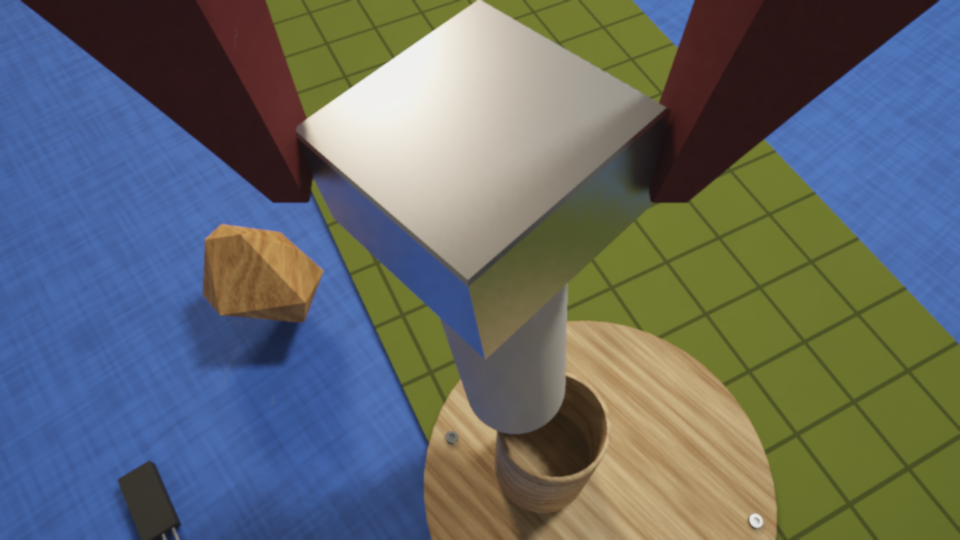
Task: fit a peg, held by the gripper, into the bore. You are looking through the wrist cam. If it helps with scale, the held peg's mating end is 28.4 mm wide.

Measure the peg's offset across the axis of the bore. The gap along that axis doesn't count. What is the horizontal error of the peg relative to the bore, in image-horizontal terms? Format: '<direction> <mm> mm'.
left 13.1 mm

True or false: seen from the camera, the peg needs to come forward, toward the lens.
True

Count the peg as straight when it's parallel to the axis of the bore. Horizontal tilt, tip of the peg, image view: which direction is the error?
Right

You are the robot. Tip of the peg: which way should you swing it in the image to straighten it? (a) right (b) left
b
